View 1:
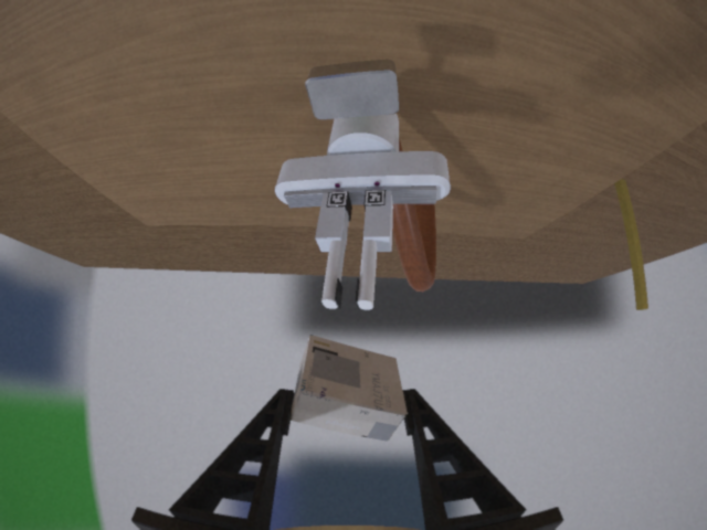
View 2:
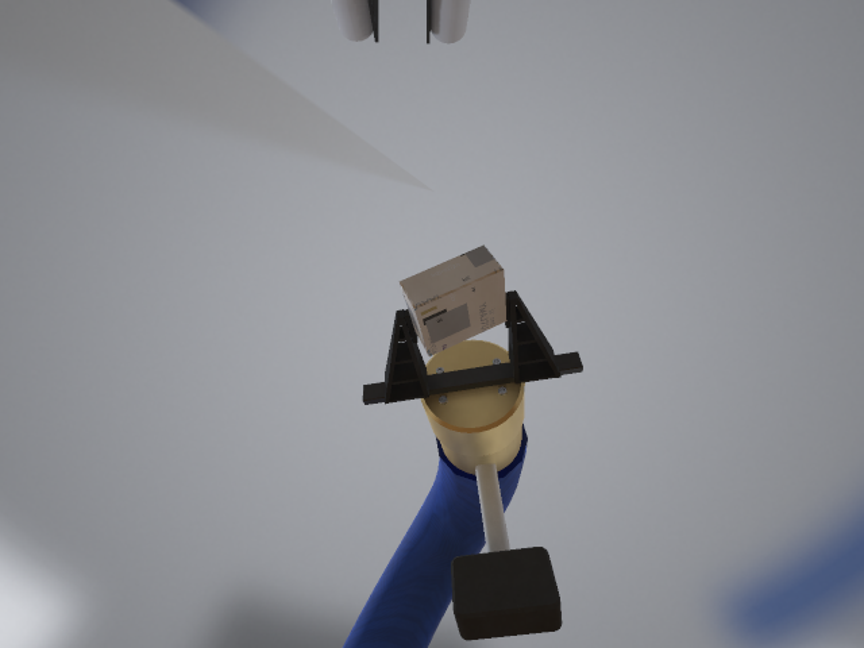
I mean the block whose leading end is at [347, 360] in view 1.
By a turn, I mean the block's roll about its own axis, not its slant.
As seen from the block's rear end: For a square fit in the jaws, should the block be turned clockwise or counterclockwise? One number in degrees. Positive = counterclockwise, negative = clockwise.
19

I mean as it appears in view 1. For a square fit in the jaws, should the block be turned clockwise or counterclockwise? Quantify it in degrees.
19° counterclockwise

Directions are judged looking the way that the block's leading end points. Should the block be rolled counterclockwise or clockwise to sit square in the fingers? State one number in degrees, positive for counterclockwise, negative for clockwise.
19
